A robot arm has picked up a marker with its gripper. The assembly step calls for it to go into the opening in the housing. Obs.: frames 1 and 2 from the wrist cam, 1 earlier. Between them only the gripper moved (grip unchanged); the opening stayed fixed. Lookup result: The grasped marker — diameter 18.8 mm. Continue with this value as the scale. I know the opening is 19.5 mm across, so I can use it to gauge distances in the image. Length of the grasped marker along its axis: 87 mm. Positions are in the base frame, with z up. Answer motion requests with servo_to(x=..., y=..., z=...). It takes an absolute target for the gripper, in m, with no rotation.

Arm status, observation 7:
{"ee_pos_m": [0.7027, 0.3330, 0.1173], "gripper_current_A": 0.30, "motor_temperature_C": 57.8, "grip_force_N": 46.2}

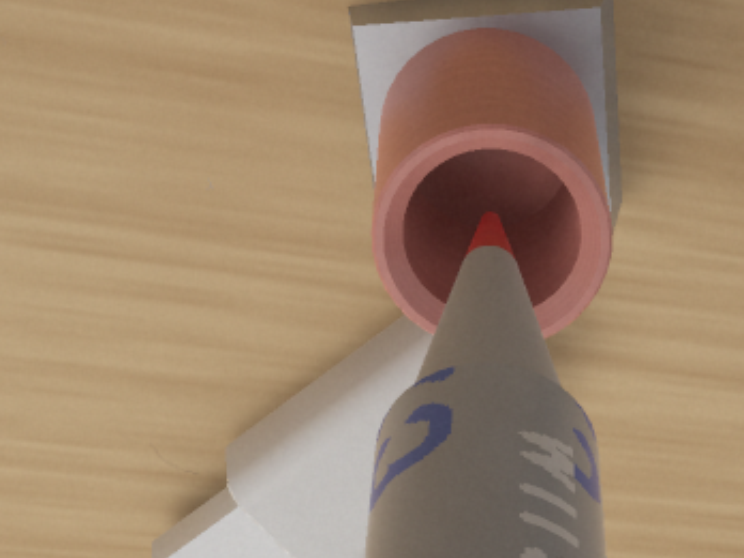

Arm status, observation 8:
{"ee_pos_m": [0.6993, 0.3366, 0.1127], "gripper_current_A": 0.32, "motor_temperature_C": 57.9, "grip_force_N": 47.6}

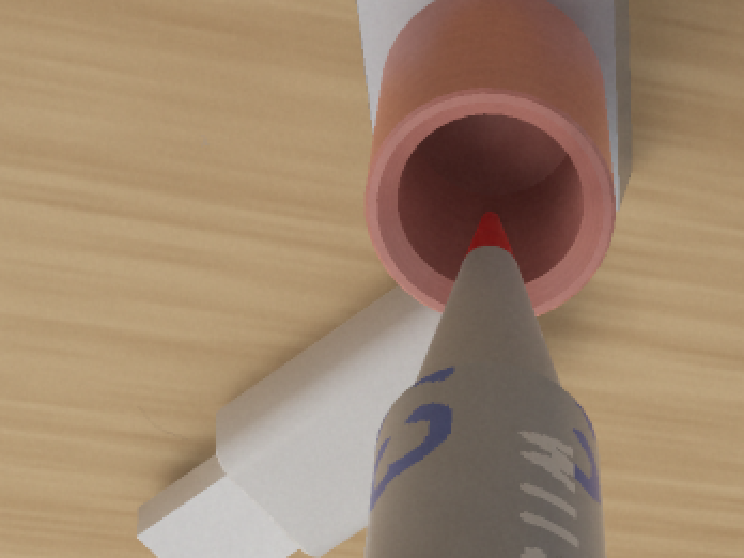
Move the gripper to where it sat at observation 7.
servo_to(x=0.7027, y=0.3330, z=0.1173)
